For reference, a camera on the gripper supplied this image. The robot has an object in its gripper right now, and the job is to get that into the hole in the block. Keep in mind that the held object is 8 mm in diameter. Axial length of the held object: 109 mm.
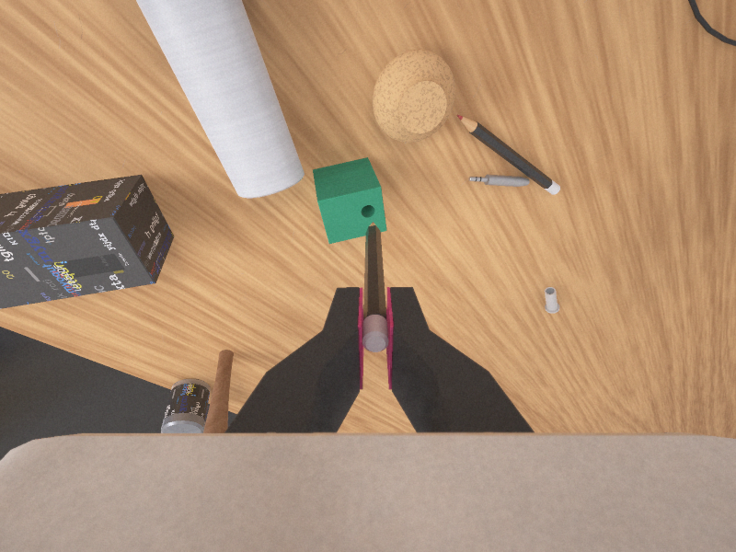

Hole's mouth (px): (368, 211)
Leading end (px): (372, 222)
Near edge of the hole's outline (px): (366, 205)
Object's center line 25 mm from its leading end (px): (373, 239)
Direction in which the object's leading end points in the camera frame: [0.01, -0.48, 0.88]
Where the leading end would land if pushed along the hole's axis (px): (368, 209)
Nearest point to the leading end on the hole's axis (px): (372, 224)
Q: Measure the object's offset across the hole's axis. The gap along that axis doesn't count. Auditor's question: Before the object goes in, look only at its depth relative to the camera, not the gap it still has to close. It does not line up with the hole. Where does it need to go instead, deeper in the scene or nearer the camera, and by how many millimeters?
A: Deeper in the scene, 1.1 mm
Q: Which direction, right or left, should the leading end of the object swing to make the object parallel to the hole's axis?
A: Left
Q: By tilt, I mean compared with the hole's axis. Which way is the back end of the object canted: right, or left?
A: It's canted left.
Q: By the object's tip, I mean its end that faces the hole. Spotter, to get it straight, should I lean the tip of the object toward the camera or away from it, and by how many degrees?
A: Toward the camera, 16°
